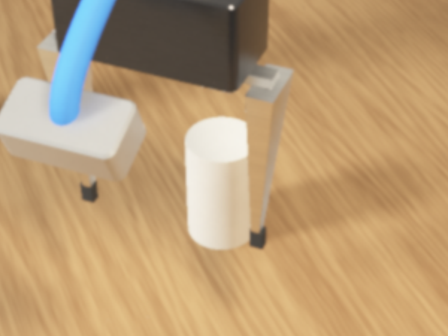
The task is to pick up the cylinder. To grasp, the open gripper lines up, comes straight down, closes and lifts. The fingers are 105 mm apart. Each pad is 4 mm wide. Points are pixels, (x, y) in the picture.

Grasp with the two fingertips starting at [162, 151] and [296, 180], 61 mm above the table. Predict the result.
It's held firmly, and lifts cleanly.
